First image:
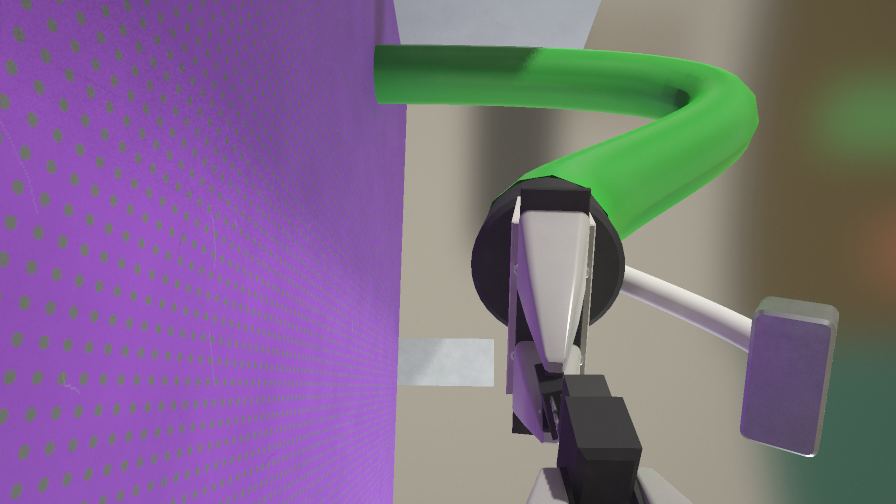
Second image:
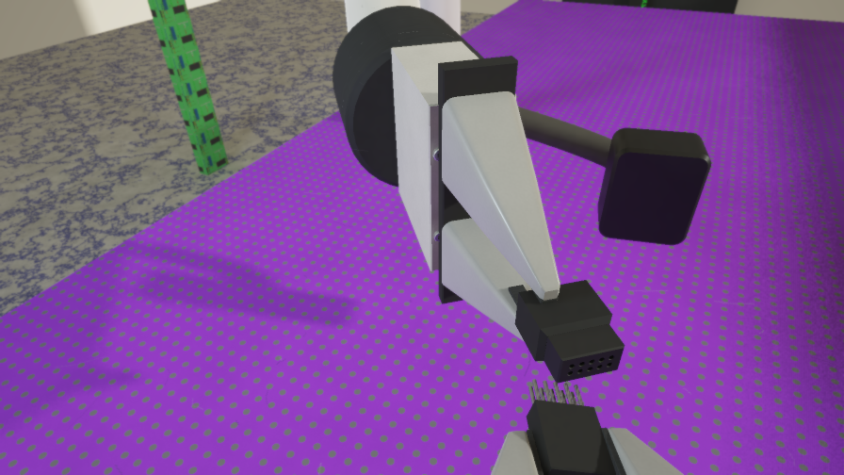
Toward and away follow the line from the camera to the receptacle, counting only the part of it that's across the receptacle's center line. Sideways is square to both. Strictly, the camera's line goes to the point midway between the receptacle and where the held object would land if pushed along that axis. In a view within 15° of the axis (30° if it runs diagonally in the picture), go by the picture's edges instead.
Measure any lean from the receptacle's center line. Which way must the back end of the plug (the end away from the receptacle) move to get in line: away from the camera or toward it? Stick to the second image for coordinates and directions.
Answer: Away from the camera

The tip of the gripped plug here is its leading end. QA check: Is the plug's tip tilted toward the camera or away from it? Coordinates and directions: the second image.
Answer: The tip is tilted 6° away from the camera.

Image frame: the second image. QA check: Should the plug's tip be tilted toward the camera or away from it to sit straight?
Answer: The tip should be tilted 6° toward the camera.

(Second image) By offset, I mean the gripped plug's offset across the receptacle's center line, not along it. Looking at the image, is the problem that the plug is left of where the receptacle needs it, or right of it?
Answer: It's left of it.

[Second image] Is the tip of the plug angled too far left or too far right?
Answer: Too far right

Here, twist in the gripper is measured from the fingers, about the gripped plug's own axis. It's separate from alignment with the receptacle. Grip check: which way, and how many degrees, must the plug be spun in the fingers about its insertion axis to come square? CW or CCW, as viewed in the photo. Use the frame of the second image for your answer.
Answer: CCW 14°

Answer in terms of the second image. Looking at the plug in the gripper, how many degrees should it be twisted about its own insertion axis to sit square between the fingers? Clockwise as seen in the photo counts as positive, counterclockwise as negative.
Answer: -14°

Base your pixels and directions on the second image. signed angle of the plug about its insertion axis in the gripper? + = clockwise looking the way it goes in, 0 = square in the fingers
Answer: +14°

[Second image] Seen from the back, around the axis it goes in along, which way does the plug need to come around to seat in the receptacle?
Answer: Counterclockwise

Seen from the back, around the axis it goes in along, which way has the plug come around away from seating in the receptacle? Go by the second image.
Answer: Clockwise
